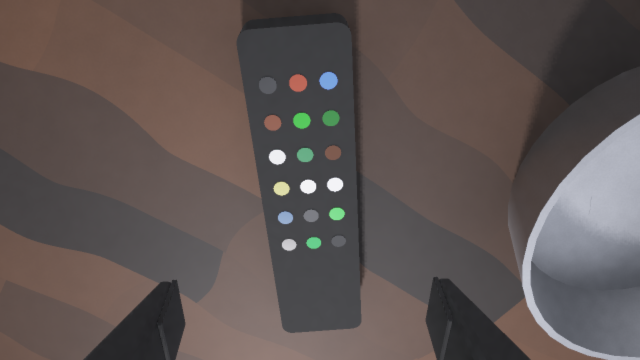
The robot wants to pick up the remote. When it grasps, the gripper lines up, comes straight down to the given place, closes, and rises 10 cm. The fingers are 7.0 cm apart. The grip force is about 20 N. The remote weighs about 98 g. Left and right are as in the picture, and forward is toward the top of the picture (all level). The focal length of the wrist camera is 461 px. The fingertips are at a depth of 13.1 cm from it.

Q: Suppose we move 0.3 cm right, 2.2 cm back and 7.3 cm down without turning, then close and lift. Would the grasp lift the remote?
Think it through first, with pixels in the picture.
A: Open fingertips: (235, 216) and (392, 215)
Their height above the table: 2.5 cm
Way in: clear.
Between the pads: nothing. They close 0.8 cm short of it.
Answer: No.

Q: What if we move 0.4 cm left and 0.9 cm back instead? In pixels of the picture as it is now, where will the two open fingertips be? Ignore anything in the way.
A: (173, 323) and (412, 320)

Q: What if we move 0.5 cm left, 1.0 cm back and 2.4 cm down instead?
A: (187, 270) and (394, 268)

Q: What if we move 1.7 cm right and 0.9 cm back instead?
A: (244, 323) and (481, 319)

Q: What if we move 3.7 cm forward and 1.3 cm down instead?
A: (171, 165) and (433, 164)

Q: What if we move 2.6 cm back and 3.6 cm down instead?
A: (215, 282) and (399, 280)

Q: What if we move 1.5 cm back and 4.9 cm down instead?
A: (216, 236) and (395, 235)
